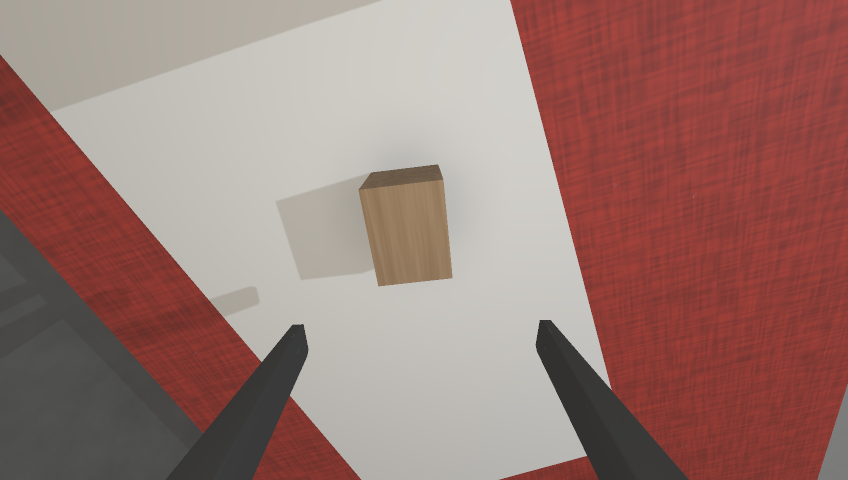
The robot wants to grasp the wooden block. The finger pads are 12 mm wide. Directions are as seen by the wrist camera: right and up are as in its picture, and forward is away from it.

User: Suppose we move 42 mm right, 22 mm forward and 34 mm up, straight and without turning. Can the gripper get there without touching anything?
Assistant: Yes.

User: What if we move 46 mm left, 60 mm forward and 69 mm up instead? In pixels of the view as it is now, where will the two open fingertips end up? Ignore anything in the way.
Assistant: (259, 160) and (401, 158)

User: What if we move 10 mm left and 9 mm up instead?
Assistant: (272, 306) and (503, 302)

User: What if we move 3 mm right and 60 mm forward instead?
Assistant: (359, 299) and (500, 296)

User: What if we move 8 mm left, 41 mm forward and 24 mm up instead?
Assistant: (324, 252) and (485, 249)

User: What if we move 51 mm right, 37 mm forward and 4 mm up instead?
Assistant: (459, 299) and (625, 296)

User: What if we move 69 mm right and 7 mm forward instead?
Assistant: (523, 329) and (736, 326)

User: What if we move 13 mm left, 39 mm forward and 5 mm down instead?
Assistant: (310, 320) and (474, 317)
